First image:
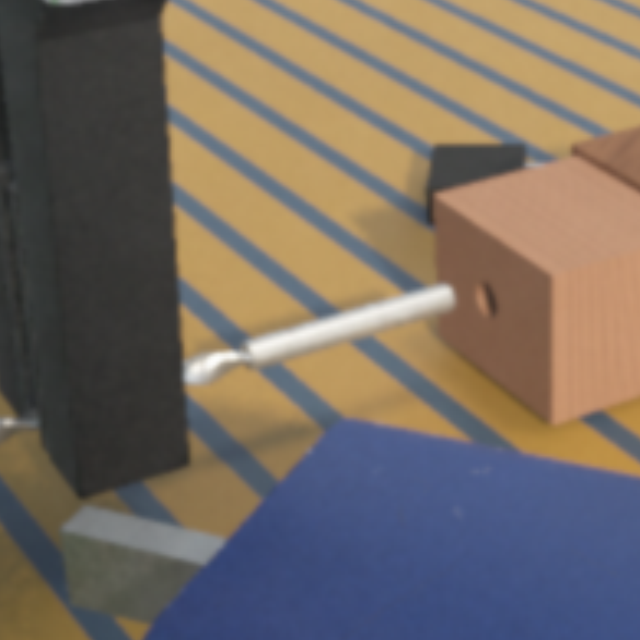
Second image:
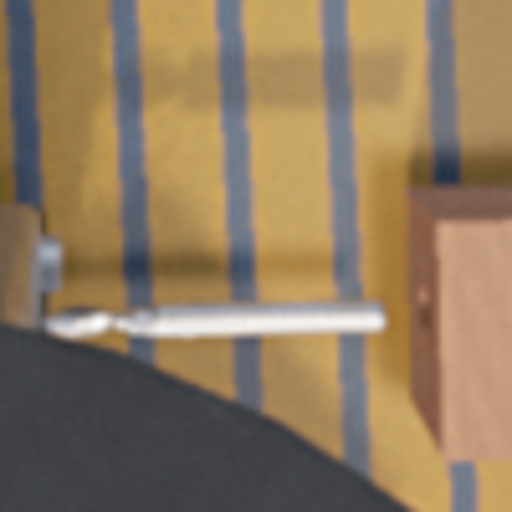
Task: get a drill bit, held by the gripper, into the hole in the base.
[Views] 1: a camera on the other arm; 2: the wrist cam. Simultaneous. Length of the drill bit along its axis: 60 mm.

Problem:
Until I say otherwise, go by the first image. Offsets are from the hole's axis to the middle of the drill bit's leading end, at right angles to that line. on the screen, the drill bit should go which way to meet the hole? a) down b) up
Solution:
a
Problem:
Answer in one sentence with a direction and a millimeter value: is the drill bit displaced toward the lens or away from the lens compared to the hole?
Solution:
It is displaced 1.0 mm toward the lens.
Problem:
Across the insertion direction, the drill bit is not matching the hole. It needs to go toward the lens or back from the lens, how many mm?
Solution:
Back from the lens, 1.0 mm.
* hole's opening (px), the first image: [486, 300]
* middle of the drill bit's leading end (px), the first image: [449, 296]
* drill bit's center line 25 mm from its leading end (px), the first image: [261, 352]
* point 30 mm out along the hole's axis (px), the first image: [265, 367]
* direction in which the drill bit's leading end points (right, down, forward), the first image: [0.86, -0.26, 0.43]
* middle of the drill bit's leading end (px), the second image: [382, 314]
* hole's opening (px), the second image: [424, 309]
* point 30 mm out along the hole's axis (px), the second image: [172, 314]
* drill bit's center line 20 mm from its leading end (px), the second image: [213, 318]
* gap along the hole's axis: 5.3 mm
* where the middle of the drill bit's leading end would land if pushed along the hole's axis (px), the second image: [427, 313]
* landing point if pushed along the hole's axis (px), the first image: [486, 285]
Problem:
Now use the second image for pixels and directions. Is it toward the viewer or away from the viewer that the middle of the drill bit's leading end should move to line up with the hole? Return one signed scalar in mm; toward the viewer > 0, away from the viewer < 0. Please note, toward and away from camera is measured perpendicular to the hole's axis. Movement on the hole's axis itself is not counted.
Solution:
-1.9
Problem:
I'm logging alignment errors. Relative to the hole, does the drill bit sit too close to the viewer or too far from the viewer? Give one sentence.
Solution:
It sits too close to the viewer.
